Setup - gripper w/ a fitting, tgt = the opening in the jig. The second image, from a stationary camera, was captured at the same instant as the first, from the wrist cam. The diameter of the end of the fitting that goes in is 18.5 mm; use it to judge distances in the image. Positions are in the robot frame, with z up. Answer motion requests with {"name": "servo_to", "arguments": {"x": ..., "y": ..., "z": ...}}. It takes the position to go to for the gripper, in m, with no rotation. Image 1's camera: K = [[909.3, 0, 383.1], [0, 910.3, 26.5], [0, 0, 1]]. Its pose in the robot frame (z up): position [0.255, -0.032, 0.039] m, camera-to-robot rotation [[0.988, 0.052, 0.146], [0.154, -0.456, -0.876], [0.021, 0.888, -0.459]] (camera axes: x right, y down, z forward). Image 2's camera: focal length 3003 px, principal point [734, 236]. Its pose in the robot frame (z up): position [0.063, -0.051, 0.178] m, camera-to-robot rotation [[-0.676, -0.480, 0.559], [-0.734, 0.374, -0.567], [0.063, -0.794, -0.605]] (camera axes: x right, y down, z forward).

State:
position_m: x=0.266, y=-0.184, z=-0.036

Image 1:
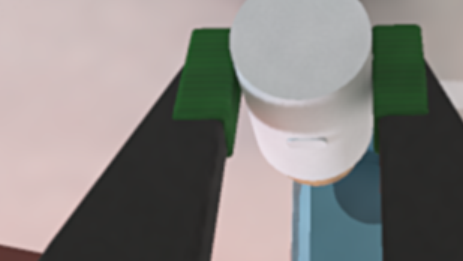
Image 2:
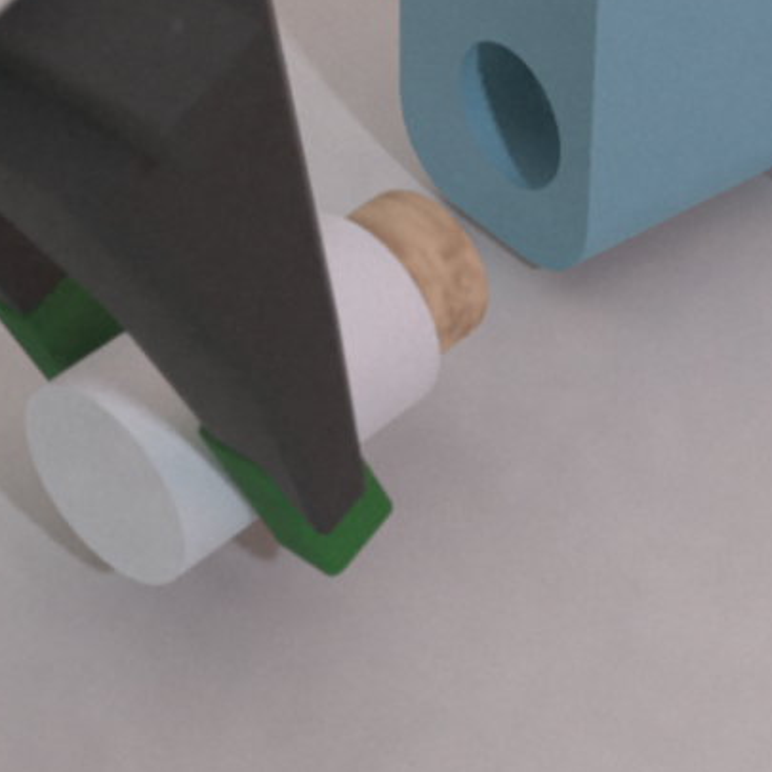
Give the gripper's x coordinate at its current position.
0.266 m
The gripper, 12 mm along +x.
{"name": "servo_to", "arguments": {"x": 0.278, "y": -0.184, "z": -0.036}}
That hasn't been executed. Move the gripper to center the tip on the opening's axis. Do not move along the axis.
{"name": "servo_to", "arguments": {"x": 0.281, "y": -0.184, "z": -0.035}}
